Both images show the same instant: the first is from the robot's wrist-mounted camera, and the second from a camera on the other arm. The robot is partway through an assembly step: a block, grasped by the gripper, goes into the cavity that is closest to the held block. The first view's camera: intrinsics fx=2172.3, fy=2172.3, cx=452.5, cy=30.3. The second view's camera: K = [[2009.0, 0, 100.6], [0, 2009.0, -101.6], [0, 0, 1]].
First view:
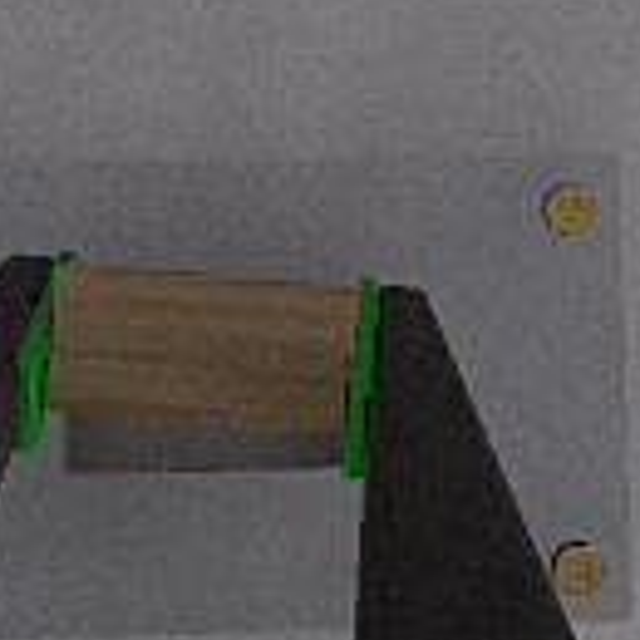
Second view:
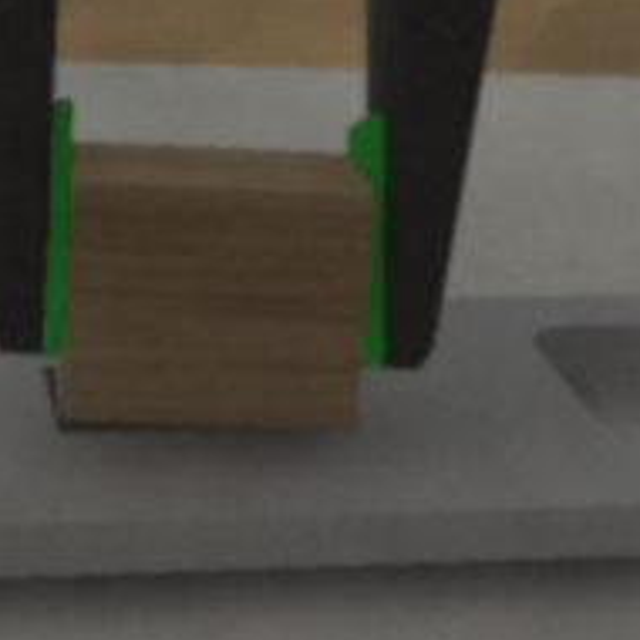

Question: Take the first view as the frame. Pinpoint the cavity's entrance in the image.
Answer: (208, 398)
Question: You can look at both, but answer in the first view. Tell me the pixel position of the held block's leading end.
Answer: (216, 338)
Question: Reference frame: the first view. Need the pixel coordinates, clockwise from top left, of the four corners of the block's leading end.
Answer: (89, 267), (353, 289), (343, 409), (77, 388)
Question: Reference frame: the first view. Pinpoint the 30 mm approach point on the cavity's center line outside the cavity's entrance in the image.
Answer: (192, 415)
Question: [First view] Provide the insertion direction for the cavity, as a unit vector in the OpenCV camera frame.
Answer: [-0.06, 0.12, 0.99]
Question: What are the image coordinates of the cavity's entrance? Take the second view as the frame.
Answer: (197, 395)
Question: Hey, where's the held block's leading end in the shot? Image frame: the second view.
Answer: (201, 397)
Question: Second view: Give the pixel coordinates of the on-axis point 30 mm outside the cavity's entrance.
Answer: (214, 100)
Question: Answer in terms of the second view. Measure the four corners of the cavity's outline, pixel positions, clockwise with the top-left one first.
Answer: (41, 366), (323, 360), (361, 425), (59, 433)
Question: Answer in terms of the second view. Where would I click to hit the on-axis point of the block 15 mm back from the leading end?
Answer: (212, 246)
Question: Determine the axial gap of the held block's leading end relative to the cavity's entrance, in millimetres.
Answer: 2.6
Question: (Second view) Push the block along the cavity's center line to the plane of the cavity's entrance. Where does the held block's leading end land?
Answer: (199, 423)
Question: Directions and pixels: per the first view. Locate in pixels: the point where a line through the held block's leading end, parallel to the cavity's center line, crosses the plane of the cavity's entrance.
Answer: (217, 338)
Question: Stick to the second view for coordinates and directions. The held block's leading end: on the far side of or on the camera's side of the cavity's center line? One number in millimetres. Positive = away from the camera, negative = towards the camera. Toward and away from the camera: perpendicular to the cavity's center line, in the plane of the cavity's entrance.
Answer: -6.0
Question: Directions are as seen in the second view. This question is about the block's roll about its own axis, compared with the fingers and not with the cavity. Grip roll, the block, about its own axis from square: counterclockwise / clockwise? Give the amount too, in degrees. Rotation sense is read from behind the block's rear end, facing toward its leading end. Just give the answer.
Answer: 0°
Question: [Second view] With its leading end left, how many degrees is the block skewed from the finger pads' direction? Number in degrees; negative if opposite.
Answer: 0
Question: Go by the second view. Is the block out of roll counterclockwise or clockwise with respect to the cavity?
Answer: clockwise
